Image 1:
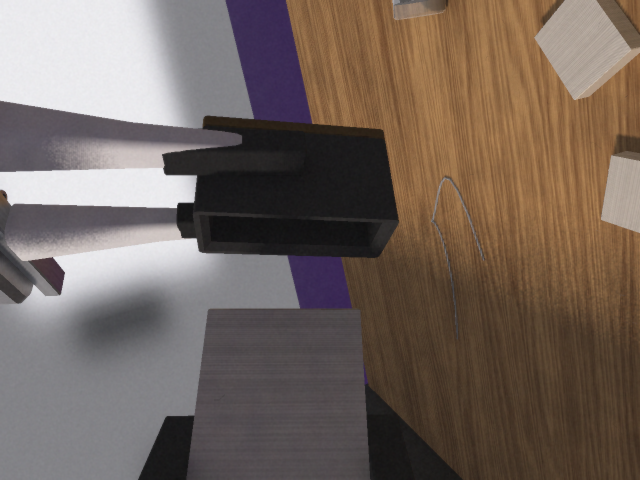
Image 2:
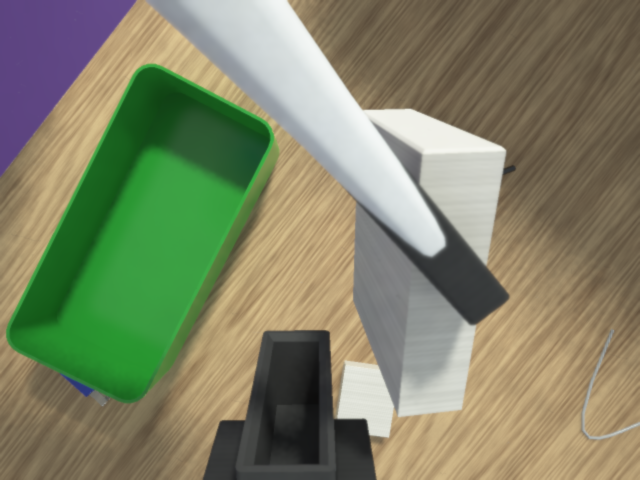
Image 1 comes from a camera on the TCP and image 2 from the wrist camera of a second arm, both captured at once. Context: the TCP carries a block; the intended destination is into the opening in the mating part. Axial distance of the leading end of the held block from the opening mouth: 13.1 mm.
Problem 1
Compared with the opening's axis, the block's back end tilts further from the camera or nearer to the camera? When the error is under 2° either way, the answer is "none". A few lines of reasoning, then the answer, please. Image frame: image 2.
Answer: Leading end at (397, 347)
50 mm back along its center line: (413, 162)
If it were straight, that would be at (410, 160)
The difference has a component of 2.4 px nearer to the camera
At about 1.1 px/mm, that's 2.4 / 1.1 = 2.2 mm
Its back end leans asin(2.2 / 50) = 3° that way, so its leading end points further from the camera
Answer: nearer

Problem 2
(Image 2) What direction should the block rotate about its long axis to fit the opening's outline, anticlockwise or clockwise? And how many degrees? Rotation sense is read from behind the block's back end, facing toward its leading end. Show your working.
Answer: Across its leading end, its midline runs from (373, 349) to (421, 344)
Matched to the opening, that would run from (372, 347) to (422, 346)
So it's rolled about 8° anticlockwise
Answer: clockwise, 8°

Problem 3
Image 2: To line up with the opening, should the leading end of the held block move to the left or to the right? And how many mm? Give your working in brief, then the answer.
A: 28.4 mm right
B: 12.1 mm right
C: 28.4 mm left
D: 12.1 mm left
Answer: Leading end at (397, 347), opening at (292, 386)
Gap along the axis ≈ 13.1 mm
Pushed straight in, it lands at (394, 386)
Its miss has a component of 102.4 px to the right
Scale that way ≈ 3.6 px/mm
Offset = 102.4 / 3.6 = 28.4 mm
Answer: C

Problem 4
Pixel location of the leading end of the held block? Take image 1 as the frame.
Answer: (285, 316)

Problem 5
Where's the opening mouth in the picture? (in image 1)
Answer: (295, 237)

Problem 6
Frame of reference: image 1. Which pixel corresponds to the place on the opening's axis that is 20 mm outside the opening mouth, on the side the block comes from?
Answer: (297, 303)

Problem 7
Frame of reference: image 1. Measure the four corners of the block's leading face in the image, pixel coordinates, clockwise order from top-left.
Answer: (210, 308), (358, 308), (354, 322), (217, 322)

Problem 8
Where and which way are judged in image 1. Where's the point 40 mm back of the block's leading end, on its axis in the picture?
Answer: (281, 452)

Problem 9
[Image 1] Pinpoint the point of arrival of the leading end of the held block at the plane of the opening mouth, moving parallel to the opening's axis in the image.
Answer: (284, 279)

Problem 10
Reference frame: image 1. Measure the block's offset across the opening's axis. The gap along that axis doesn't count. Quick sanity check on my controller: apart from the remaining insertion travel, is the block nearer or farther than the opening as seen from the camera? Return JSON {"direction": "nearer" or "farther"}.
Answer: {"direction": "farther"}

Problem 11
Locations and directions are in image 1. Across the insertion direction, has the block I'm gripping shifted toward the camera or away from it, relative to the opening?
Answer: It has shifted away from the camera.

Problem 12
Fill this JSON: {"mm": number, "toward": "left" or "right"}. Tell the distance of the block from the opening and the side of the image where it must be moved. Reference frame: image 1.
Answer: {"mm": 3.7, "toward": "right"}

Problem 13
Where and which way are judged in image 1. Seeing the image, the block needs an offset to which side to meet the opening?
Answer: The right
